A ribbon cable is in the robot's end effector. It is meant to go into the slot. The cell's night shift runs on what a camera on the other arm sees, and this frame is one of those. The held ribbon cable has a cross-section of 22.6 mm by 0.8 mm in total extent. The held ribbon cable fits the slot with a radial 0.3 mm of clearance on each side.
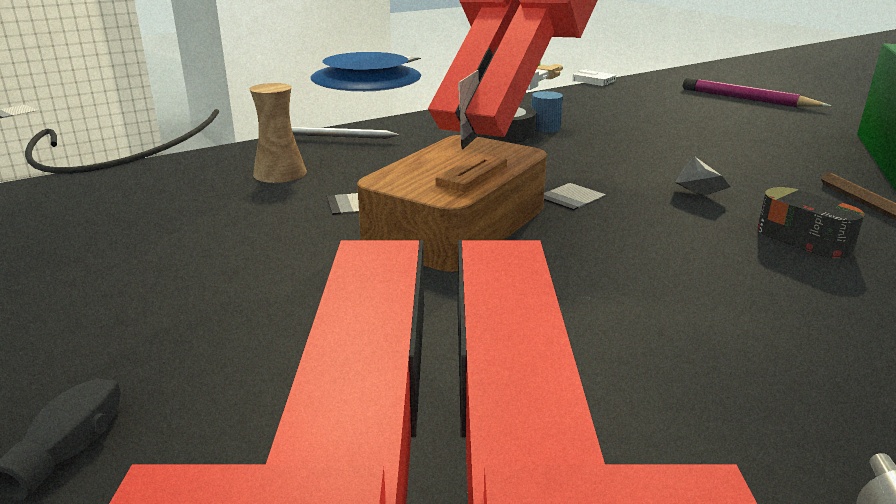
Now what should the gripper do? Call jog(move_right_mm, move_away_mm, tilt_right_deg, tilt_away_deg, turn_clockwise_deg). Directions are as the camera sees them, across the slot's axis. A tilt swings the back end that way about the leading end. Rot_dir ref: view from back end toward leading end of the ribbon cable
jog(0.6, -0.8, 4, -1, 11)

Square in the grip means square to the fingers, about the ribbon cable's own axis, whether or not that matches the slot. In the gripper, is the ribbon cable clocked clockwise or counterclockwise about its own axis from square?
Counterclockwise

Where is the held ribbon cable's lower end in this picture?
(471, 141)

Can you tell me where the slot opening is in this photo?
(472, 167)

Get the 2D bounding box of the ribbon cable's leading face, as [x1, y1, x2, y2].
[461, 133, 481, 149]

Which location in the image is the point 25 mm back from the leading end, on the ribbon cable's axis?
(468, 81)

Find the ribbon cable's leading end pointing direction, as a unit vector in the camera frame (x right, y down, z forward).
[0.06, 0.90, 0.44]

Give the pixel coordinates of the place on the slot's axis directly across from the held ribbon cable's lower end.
(472, 141)

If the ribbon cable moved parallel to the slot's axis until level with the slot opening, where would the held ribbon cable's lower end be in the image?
(471, 166)

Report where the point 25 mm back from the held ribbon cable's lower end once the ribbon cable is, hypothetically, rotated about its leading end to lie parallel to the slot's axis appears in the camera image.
(472, 81)
